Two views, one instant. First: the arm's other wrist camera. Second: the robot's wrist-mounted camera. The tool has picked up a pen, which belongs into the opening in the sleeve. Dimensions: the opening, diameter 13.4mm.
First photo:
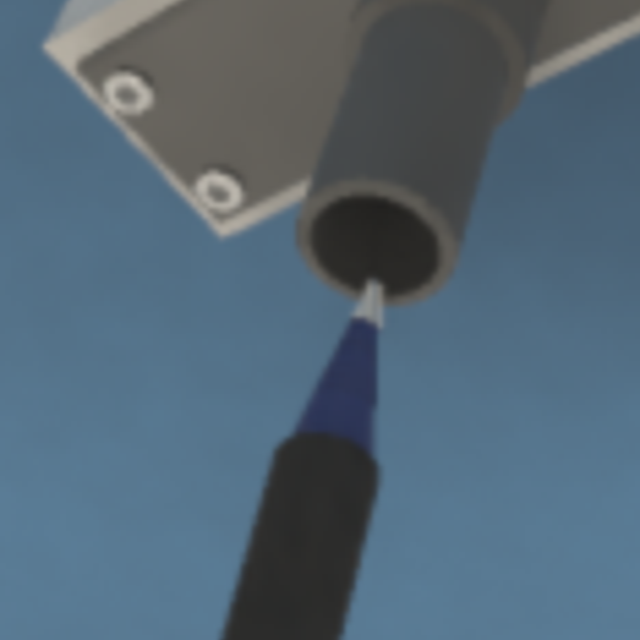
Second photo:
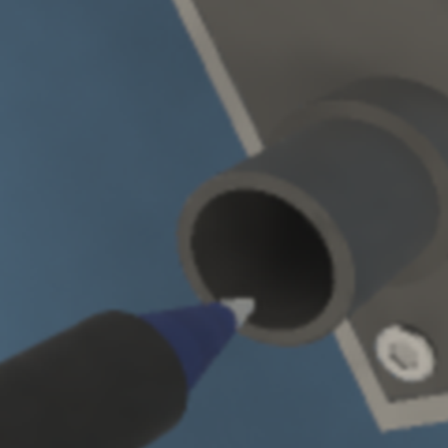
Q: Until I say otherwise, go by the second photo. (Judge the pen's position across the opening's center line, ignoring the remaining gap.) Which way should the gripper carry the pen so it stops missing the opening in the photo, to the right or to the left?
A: It should carry it to the left.
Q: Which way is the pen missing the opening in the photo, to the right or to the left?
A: It's missing it to the right.
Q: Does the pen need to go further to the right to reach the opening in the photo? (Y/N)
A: N
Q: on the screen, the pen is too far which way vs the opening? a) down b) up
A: a
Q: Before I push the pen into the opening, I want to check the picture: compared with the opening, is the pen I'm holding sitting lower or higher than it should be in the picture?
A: lower
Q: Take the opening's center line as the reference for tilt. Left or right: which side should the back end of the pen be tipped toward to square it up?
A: Right
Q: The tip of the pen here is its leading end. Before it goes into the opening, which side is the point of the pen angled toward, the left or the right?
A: It's angled toward the right.
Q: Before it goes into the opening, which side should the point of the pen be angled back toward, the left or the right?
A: It should be angled back toward the left.
